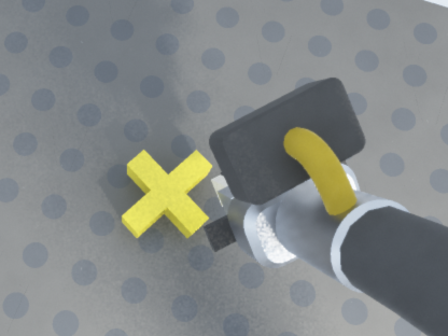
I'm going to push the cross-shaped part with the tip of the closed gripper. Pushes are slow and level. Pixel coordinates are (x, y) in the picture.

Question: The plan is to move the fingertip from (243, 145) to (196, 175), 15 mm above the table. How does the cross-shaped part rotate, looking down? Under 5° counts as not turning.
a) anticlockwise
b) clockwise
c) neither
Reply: c
